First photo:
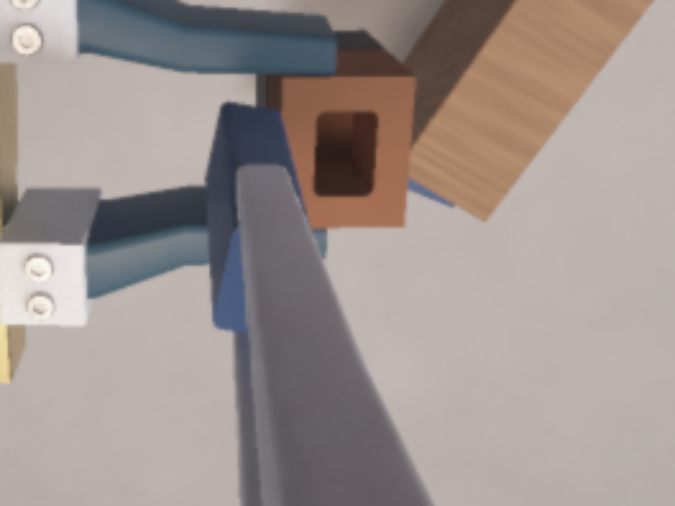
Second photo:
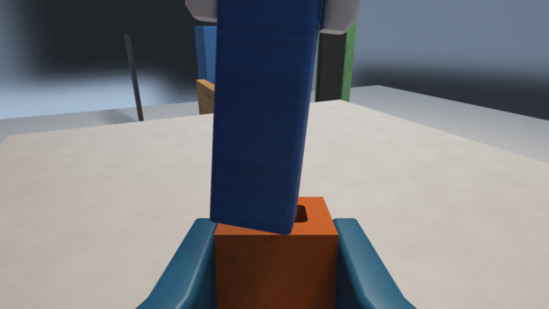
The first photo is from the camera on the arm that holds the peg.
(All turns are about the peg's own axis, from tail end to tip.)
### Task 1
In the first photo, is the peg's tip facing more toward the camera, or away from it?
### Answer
away
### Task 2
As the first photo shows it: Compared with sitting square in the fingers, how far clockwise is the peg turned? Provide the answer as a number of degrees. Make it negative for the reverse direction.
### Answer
10.5
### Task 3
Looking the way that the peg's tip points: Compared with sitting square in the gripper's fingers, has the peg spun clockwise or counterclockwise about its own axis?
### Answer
clockwise
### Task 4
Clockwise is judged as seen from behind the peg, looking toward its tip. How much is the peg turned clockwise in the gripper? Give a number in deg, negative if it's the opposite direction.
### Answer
10.5
